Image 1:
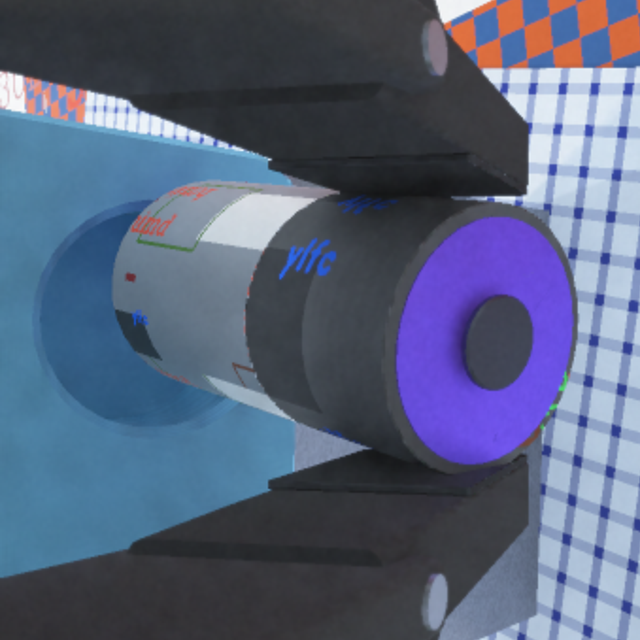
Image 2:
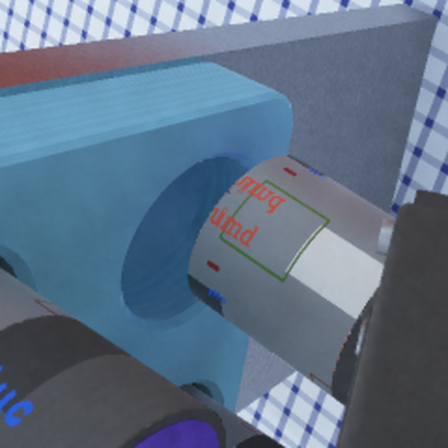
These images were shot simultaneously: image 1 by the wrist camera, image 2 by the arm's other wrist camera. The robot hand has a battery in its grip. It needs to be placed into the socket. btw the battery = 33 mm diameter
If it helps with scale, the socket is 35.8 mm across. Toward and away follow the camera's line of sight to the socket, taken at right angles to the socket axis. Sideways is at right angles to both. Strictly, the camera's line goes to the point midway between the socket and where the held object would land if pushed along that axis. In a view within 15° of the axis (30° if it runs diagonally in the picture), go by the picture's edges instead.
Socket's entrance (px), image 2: x=199, y=241
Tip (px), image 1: x=219, y=283
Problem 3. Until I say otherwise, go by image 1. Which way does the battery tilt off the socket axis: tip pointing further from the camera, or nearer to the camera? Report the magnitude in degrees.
Nearer, 0.5°
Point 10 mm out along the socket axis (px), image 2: x=236, y=262
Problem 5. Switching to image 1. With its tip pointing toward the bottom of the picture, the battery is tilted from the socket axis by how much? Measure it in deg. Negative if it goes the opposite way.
-5.8
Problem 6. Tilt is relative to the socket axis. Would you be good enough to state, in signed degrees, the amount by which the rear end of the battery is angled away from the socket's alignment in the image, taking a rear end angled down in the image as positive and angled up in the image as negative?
+5.8°
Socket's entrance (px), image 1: x=167, y=319
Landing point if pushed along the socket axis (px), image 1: x=190, y=283
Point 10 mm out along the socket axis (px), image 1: x=199, y=321
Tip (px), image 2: x=250, y=227
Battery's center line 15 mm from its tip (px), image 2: x=307, y=265
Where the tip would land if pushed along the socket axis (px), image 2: x=217, y=209
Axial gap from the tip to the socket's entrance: 8.8 mm
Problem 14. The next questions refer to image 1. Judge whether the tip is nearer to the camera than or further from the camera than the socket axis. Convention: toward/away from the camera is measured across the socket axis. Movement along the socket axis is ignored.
Further
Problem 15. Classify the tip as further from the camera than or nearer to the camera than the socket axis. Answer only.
Further
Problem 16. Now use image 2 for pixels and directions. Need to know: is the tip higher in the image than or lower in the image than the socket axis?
Higher
